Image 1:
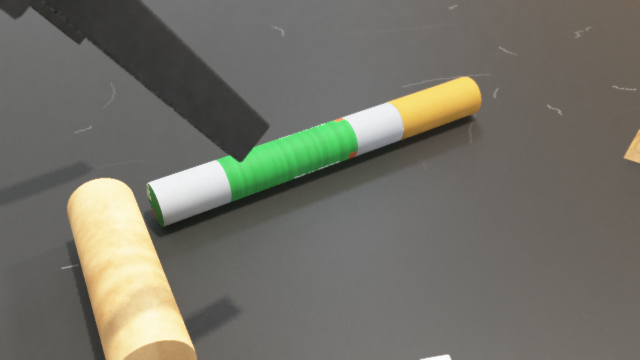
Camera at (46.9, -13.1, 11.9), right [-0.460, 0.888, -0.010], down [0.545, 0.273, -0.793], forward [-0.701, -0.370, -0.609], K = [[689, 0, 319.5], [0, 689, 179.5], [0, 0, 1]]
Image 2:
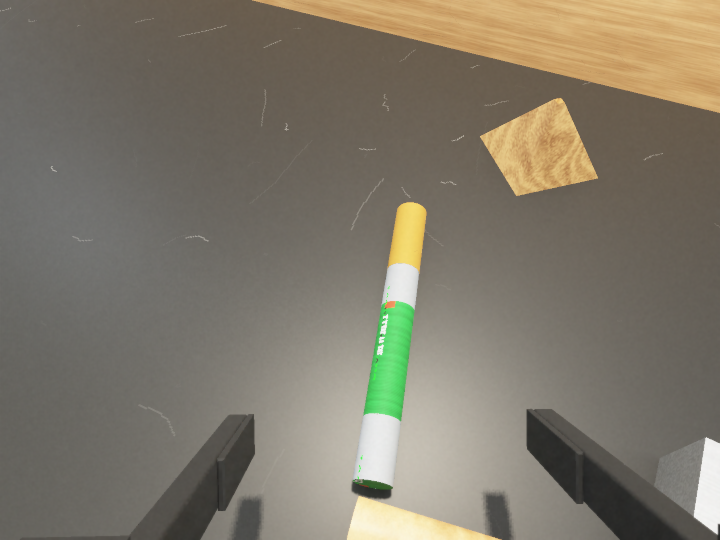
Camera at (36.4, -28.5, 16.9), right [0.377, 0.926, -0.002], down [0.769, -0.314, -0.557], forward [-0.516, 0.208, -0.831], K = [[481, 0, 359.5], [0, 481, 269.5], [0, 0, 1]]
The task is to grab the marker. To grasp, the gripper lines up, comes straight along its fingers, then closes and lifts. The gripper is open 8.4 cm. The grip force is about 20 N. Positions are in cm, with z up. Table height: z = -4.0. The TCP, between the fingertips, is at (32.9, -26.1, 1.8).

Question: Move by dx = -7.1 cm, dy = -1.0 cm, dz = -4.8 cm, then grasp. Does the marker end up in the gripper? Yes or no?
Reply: No

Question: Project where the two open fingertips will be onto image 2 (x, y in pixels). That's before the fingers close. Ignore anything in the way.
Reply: (212, 325) and (393, 322)
